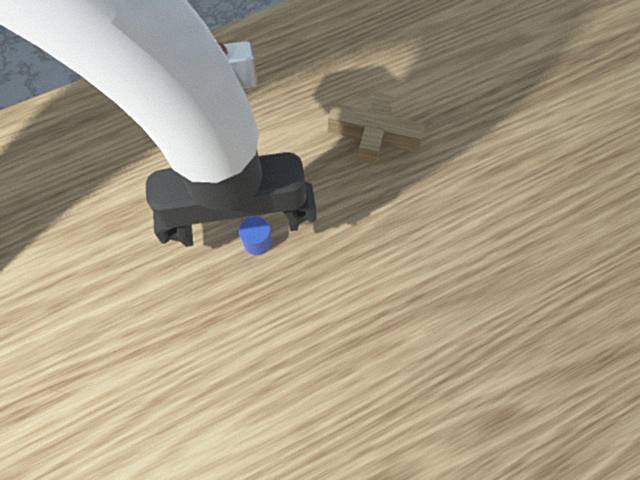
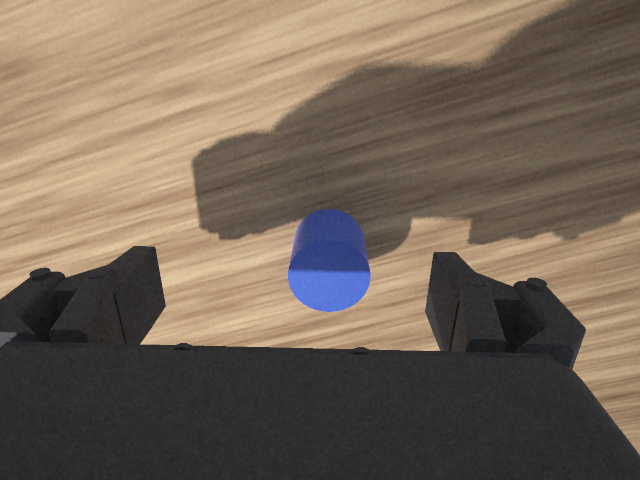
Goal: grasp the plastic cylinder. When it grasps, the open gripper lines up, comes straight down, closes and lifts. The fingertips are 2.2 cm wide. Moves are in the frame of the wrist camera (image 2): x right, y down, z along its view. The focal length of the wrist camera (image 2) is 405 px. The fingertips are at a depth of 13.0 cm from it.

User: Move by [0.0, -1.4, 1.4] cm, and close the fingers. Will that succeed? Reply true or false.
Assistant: true

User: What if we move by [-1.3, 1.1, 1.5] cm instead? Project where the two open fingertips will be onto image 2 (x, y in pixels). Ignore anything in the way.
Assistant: [141, 305] and [382, 310]
